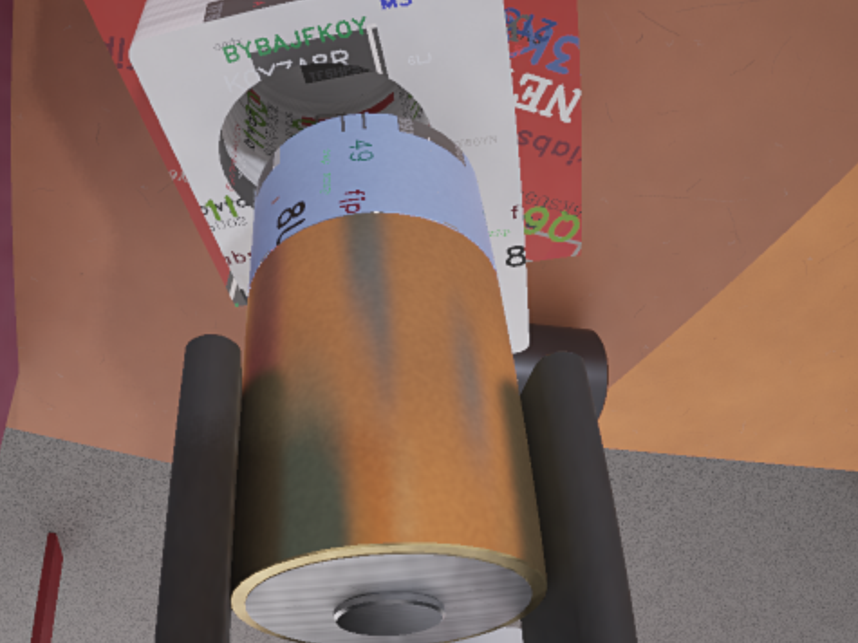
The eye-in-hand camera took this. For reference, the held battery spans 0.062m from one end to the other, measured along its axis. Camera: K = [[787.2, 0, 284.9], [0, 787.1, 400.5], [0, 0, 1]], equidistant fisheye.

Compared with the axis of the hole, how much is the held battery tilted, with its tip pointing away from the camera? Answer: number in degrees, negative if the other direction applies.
0
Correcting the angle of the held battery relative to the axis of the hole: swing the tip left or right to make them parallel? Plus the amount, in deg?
0°
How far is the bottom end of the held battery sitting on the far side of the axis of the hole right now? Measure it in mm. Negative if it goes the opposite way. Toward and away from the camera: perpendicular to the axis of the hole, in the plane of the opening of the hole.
-1.4
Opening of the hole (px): (326, 153)
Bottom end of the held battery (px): (367, 202)
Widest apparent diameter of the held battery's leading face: 222 px
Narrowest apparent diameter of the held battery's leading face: 165 px
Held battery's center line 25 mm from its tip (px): (376, 334)
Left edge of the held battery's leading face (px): (256, 207)
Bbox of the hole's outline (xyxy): [218, 63, 434, 229]
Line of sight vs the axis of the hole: 38°
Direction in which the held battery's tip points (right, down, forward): [0.02, -0.83, 0.56]
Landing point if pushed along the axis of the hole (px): (363, 145)
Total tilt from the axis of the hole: 0°
